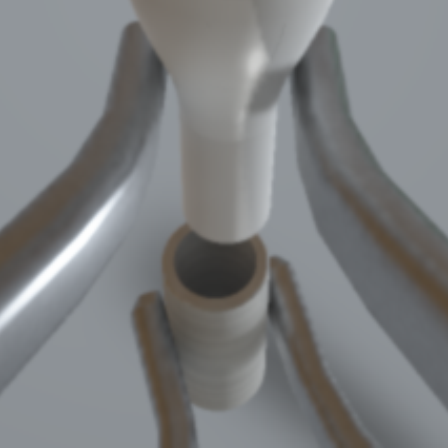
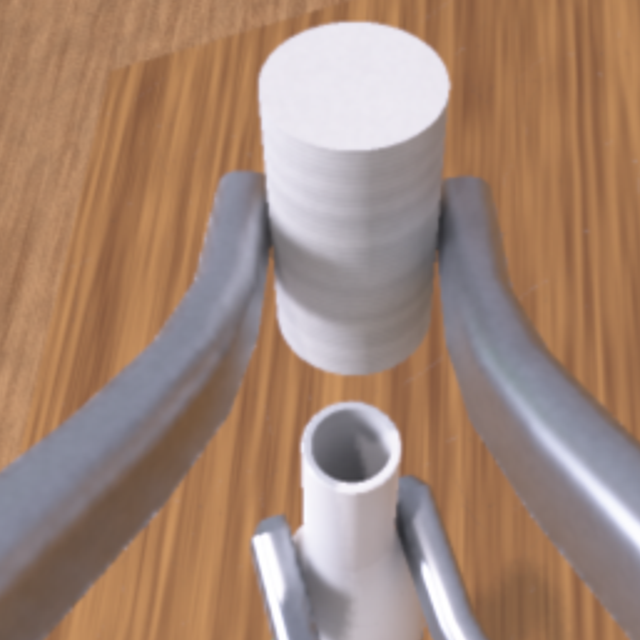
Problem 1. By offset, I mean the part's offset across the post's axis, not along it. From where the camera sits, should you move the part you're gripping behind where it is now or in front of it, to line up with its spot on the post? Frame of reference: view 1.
In front

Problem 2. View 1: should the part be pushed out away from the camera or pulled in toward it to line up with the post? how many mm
pulled in toward the camera, 4.1 mm

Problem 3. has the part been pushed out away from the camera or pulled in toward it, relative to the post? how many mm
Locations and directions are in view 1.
pushed out away from the camera, 4.1 mm

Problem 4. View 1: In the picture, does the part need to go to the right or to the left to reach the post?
It needs to go to the right.
